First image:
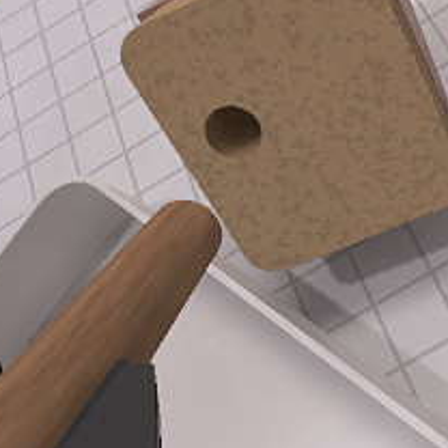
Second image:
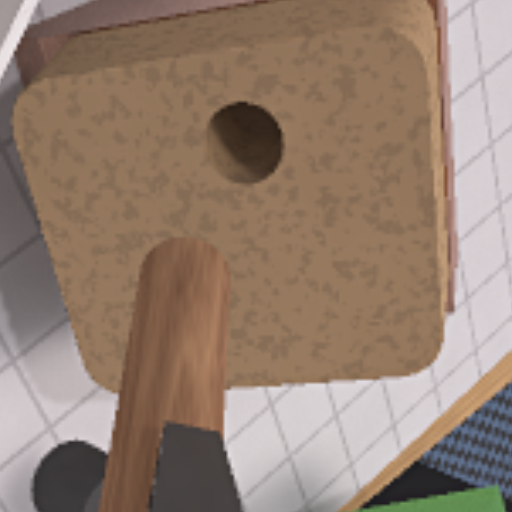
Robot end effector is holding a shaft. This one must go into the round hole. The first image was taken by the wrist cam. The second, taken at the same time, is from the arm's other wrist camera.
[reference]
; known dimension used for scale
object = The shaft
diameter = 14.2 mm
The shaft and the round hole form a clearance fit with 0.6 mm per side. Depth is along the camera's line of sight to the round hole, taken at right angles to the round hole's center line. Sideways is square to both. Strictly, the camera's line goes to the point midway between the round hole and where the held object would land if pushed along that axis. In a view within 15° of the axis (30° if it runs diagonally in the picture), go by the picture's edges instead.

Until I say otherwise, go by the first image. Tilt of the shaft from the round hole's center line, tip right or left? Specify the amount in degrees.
Right, 5°
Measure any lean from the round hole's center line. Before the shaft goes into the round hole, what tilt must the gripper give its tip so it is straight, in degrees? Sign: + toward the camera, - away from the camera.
+7°
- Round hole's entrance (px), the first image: [233, 132]
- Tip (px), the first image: [186, 233]
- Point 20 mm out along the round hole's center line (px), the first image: [217, 163]
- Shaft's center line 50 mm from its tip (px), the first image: [76, 376]
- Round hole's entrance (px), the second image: [243, 144]
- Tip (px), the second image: [185, 279]
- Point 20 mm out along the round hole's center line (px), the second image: [224, 187]
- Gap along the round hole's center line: 53.3 mm
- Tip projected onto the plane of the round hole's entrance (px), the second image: [243, 149]
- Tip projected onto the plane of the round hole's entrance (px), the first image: [236, 131]
